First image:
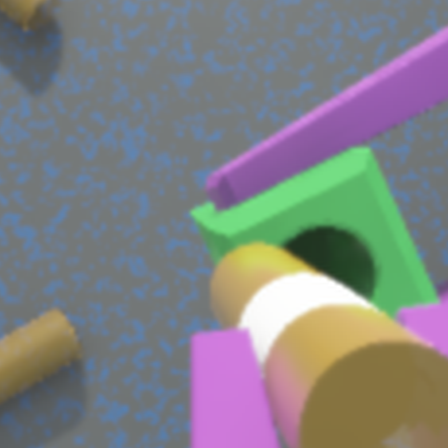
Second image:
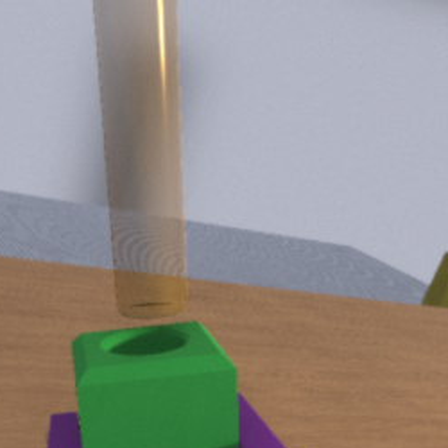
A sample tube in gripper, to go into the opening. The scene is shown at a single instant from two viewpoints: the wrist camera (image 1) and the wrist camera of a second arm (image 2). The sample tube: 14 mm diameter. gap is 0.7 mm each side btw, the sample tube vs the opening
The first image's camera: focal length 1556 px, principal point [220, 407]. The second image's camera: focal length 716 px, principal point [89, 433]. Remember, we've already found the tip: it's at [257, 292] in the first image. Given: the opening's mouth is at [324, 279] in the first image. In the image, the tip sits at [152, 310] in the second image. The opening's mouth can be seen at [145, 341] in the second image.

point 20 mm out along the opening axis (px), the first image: [344, 291]
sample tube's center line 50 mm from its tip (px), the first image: [296, 333]
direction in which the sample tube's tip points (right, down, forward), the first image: [-0.06, -0.17, 0.98]
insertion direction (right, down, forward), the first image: [-0.06, -0.17, 0.98]
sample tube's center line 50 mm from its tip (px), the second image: [135, 23]
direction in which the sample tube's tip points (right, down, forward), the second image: [0.09, 0.91, 0.41]
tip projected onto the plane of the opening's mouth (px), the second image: [153, 325]
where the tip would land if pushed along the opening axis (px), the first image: [255, 290]

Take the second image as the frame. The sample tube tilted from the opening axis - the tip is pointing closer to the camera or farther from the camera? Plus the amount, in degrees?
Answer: 0 deg

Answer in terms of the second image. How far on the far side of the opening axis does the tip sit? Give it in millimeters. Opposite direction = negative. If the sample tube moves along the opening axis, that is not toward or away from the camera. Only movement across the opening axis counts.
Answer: 10.1

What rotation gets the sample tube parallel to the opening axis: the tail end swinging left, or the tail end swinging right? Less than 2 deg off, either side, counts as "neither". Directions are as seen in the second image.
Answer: neither

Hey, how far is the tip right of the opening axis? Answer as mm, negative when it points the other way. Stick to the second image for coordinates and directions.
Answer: 1.7

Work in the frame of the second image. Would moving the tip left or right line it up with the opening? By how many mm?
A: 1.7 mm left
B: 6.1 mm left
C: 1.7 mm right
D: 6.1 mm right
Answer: A
